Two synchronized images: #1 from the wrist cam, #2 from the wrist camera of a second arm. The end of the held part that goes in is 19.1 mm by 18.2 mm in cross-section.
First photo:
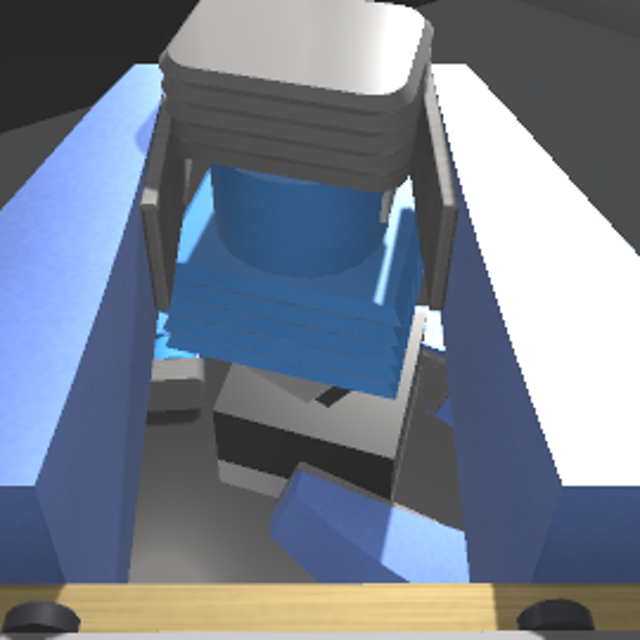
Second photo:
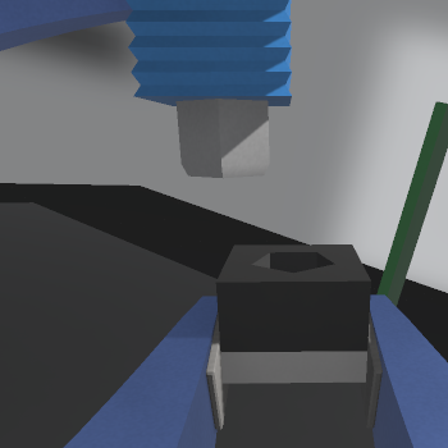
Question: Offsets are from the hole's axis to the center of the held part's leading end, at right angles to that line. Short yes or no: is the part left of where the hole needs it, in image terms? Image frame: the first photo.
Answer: Yes
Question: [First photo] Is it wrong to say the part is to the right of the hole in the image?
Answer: Yes
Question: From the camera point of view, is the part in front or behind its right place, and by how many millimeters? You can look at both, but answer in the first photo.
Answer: In front, 14.2 mm
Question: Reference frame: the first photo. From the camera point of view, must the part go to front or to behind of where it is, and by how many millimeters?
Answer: To behind, 14.2 mm
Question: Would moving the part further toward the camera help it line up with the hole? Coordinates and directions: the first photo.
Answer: No
